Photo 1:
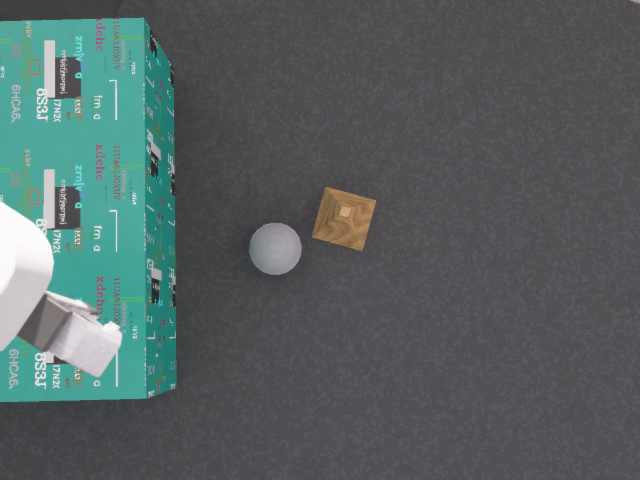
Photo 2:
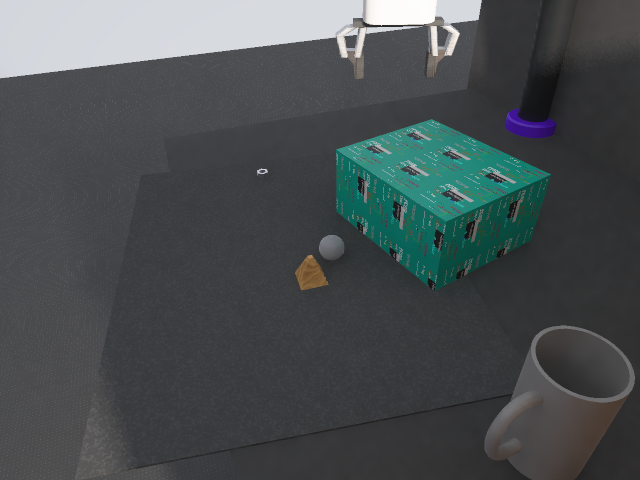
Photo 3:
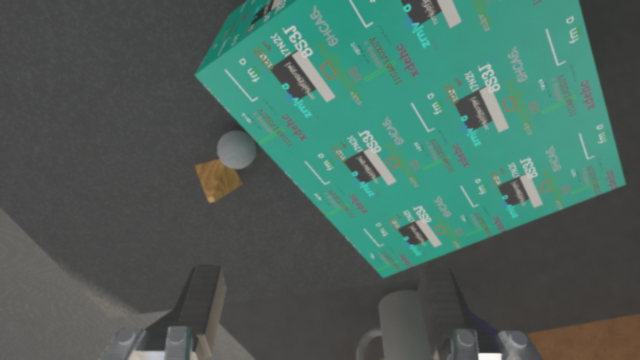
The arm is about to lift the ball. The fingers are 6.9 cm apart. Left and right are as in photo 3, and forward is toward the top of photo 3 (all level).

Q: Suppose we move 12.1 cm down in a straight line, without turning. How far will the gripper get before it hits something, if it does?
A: About 10.5 cm
